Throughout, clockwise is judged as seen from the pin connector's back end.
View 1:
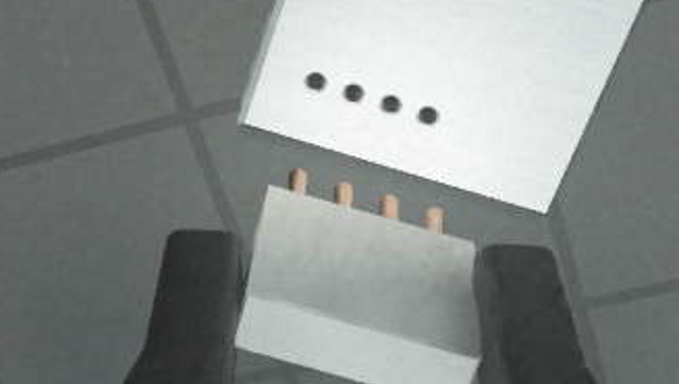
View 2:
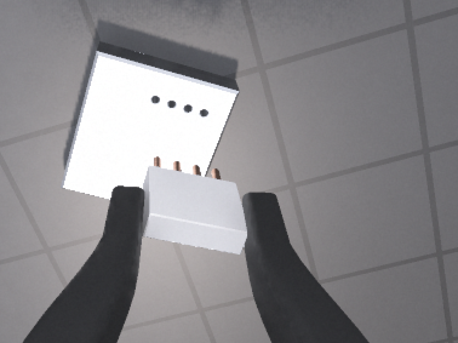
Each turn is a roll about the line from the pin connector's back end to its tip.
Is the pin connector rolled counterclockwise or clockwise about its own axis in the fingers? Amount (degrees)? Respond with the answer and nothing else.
clockwise, 12.8°

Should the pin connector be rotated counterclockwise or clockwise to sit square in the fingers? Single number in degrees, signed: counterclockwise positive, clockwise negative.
12.8
